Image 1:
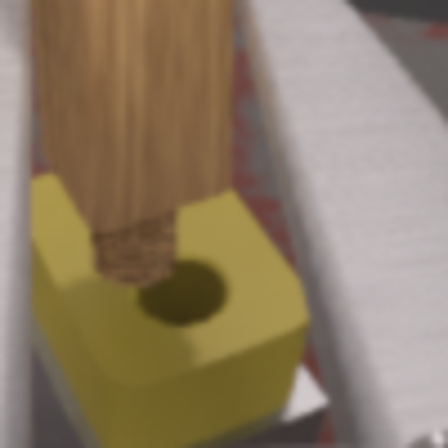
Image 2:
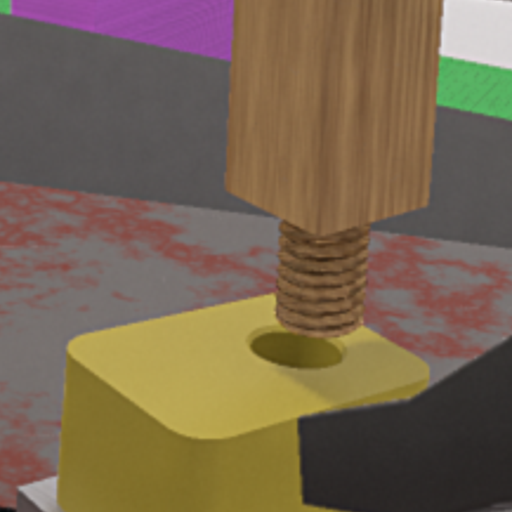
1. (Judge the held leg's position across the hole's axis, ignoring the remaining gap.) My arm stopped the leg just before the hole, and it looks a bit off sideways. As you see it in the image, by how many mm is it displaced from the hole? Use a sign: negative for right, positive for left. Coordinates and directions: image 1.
+8.9 mm
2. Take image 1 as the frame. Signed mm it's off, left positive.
8.9 mm
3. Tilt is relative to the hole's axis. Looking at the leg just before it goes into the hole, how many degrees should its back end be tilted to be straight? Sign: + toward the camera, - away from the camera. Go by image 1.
+5°
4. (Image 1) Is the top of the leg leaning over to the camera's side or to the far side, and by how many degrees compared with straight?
To the far side, 5 degrees.
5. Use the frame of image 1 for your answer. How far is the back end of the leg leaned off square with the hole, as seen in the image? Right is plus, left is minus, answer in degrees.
-2°
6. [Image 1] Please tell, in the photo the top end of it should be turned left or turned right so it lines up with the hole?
right
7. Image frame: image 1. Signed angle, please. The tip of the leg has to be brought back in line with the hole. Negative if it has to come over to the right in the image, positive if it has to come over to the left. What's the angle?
2°
